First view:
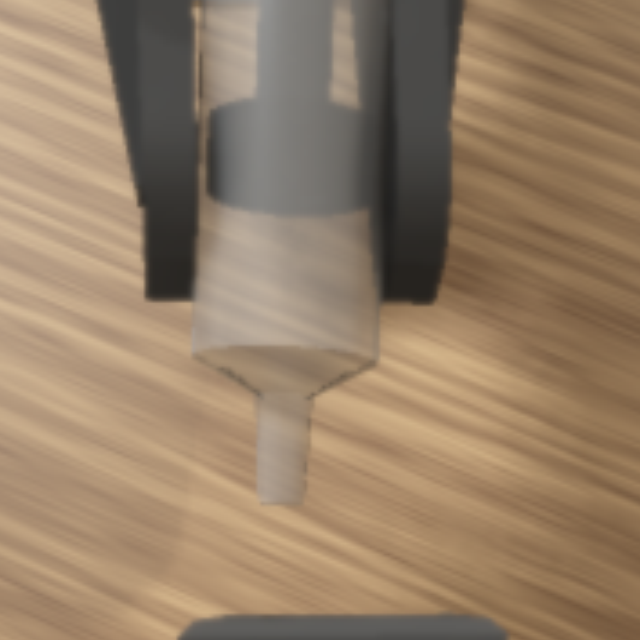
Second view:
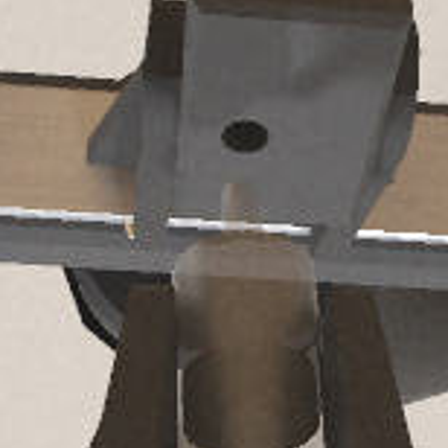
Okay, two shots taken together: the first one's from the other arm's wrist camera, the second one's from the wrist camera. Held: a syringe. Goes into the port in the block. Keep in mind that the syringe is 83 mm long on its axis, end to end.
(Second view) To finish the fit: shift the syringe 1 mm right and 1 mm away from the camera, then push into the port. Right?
No. Tilt the syringe's back end 2° left, pivoting on its tip. Then make that move, and guide it straight in.
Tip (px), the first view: (280, 504)
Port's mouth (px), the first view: (290, 616)
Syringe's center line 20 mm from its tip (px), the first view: (288, 268)
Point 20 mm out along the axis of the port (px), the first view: (288, 380)
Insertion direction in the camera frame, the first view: [0.01, 1.00, 0.08]
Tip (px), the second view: (239, 190)
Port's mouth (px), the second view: (245, 137)
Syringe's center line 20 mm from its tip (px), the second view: (246, 330)
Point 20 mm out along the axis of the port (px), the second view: (245, 267)
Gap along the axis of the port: 10 mm
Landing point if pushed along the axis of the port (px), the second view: (240, 130)
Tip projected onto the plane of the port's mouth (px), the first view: (282, 616)
